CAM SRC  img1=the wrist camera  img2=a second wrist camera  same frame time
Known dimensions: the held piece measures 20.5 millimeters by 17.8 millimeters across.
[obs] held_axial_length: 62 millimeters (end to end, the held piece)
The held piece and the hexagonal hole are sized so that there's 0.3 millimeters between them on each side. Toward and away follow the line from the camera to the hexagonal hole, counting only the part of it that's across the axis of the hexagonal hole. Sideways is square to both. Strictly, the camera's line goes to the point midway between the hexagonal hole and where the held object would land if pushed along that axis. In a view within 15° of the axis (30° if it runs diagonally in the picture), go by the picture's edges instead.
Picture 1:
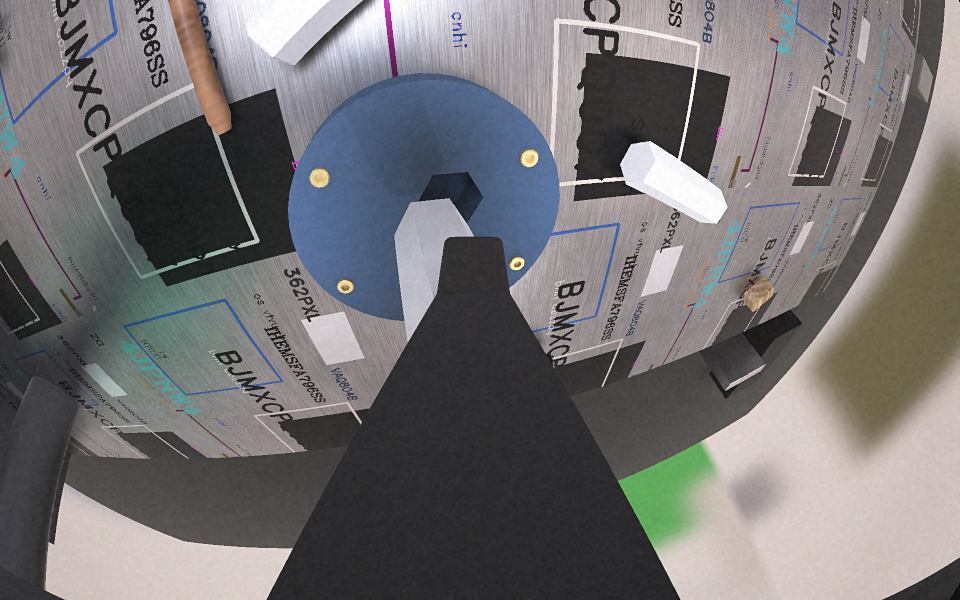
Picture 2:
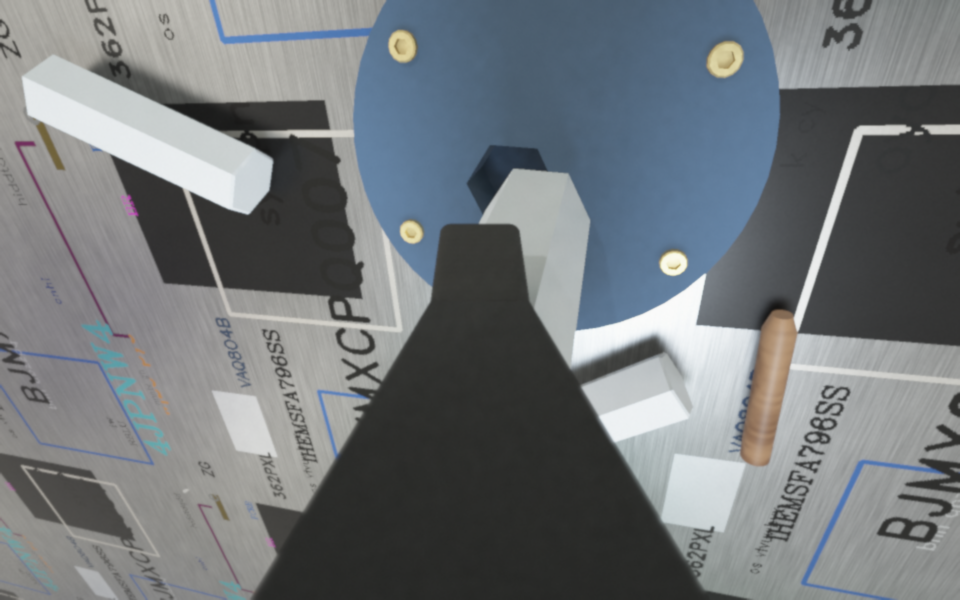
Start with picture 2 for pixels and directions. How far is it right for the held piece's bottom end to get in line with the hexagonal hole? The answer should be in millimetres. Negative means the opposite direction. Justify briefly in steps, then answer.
Leading end at (537, 213), hexagonal hole at (511, 187)
Gap along the axis ≈ 15.7 mm
Pushed straight in, it lands at (546, 190)
Its miss has a component of 33.0 px right
Scale that way ≈ 4.4 px/mm
Offset = 33.0 / 4.4 = 7.5 mm
Final answer: -7.5

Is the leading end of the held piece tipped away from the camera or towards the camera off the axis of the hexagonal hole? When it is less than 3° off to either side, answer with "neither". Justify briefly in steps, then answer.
Leading end at (537, 213)
10 mm back along its center line: (529, 237)
If it were straight, that would be at (530, 231)
The difference has a component of 5.3 px away from the camera
At about 5.17 px/mm, that's 5.3 / 5.17 = 1.0 mm
Its back end leans asin(1.0 / 10) = 6° that way, so its leading end points towards the camera
Final answer: Towards

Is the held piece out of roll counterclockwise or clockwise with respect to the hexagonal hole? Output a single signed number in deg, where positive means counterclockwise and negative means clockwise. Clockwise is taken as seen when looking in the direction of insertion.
0

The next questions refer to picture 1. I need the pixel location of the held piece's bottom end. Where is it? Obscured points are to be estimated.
(431, 229)

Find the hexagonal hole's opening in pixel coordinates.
(450, 200)

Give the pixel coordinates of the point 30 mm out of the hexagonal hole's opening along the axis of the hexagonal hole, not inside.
(472, 255)

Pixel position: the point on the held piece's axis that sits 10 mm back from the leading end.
(437, 246)

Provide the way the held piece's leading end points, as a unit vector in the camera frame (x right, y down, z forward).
[-0.24, -0.57, 0.78]

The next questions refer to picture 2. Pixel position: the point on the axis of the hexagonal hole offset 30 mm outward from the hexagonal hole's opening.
(480, 236)

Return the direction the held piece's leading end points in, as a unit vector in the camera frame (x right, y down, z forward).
[0.24, -0.57, 0.78]

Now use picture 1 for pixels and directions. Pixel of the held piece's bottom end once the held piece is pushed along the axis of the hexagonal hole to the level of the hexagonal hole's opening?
(424, 203)
